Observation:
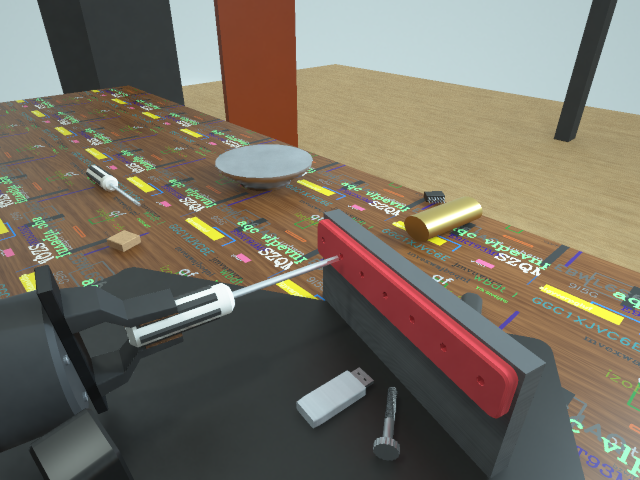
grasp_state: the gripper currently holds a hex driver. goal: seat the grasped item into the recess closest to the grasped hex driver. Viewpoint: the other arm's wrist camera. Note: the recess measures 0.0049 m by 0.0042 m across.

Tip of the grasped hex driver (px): (337, 258)
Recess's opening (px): (341, 256)
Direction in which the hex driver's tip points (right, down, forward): [0.85, -0.27, 0.45]
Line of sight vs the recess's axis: 62.7 degrees
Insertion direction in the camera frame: [0.87, -0.24, 0.43]
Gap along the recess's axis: 3 mm
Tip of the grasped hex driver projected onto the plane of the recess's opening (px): (341, 257)
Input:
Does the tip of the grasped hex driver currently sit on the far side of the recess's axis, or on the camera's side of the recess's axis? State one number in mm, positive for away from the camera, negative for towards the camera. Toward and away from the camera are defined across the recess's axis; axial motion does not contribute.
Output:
0
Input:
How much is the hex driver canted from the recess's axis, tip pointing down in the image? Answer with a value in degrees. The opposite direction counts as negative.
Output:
-2.2
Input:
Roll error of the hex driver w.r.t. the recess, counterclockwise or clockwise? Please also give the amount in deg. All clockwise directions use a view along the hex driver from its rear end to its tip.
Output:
Unclear from this view: somewhere between 51.0 degrees clockwise and 21.0 degrees counterclockwise. I'd look again from closer, or from another side.
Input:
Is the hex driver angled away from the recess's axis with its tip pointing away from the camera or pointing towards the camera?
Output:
Away
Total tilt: 2.8 degrees
